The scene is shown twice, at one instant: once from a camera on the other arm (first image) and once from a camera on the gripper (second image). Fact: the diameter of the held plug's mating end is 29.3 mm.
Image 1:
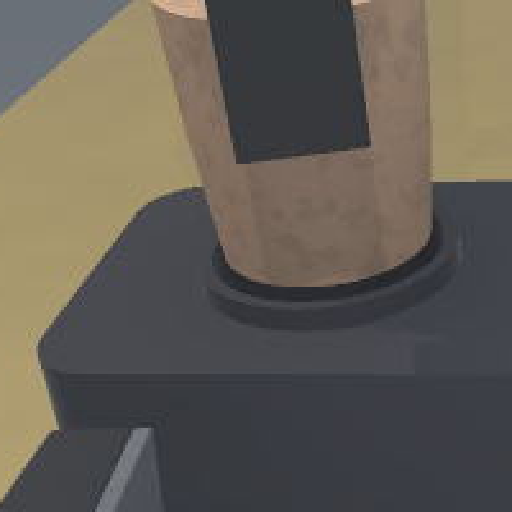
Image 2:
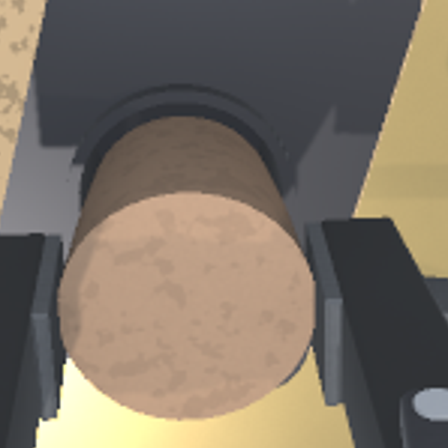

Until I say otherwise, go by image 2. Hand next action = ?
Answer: It's lined up and straight, so push it straight in.
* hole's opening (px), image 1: (329, 244)
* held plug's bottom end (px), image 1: (328, 237)
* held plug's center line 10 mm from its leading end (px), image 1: (316, 164)
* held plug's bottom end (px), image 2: (182, 200)
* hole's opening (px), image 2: (181, 198)
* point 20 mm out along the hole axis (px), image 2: (183, 258)
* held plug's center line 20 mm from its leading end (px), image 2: (185, 261)
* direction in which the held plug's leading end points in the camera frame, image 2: [-0.05, -0.39, 0.92]
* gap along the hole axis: 1.1 mm
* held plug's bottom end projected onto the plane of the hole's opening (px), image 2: (182, 197)
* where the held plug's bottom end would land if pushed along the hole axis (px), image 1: (329, 244)
